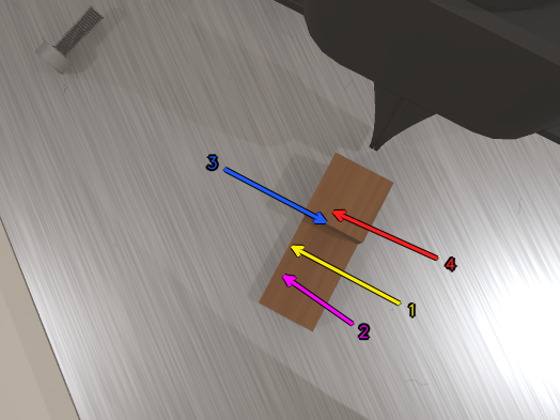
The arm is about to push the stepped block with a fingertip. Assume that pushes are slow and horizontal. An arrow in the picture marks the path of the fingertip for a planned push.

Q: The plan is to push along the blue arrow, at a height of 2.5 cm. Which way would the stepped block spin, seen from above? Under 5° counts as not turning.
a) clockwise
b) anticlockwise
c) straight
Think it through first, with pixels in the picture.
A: The push goes from [225, 169] to [324, 221].
In the picture, it goes mostly right.
The center of mass is at [332, 227].
The push's line passes through the center of mass.
Pushing right, through the center of mass, slides it with almost no turn.
Answer: c
